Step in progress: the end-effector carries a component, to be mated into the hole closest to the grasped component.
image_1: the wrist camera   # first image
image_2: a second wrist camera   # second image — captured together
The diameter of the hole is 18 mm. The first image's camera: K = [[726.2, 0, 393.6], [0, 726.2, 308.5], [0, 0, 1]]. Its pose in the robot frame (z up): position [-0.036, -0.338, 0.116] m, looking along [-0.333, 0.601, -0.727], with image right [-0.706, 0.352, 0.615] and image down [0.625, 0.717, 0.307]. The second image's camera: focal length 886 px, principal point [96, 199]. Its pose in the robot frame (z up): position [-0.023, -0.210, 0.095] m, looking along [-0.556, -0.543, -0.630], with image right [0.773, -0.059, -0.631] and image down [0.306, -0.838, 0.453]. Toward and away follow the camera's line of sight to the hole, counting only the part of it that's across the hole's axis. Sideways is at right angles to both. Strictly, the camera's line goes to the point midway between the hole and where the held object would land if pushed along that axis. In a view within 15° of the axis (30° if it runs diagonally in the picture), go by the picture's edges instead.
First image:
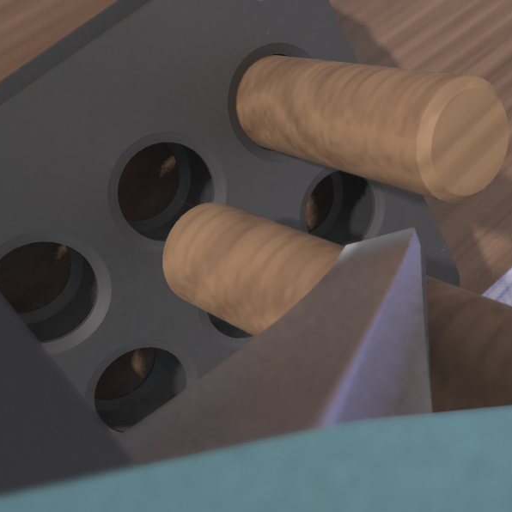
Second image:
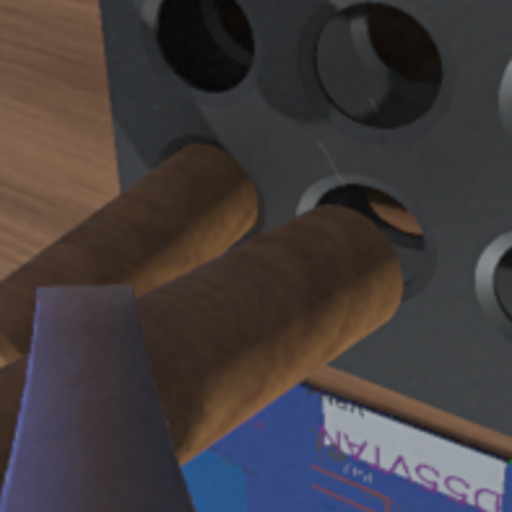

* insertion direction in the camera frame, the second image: [0.63, -0.45, 0.63]
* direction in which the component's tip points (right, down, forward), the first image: [-0.75, -0.30, 0.59]
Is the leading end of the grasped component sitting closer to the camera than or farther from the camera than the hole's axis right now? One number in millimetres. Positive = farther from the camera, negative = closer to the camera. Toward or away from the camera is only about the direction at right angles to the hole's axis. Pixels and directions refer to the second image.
-7.1
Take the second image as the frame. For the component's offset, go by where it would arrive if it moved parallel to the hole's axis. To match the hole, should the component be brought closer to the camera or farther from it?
Farther
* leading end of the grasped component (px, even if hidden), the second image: [347, 264]
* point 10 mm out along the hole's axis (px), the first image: [193, 205]
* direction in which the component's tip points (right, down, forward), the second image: [0.74, -0.30, 0.61]
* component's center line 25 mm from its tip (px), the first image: [304, 294]
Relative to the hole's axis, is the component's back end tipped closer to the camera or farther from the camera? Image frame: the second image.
closer
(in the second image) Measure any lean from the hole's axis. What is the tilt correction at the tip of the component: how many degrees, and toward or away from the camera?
3° toward the camera
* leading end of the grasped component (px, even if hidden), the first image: [204, 251]
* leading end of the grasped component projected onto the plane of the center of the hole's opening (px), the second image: [392, 215]
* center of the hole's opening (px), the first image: [170, 193]
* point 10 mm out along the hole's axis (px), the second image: [331, 274]
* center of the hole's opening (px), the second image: [363, 240]
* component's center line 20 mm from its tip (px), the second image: [252, 322]
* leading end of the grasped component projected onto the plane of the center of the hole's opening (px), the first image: [171, 232]
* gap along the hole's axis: 14.1 mm
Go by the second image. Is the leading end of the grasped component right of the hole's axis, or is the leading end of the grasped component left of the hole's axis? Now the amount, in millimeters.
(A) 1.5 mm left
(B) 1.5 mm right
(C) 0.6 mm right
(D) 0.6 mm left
C
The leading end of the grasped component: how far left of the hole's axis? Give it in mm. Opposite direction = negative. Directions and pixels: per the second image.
-0.6
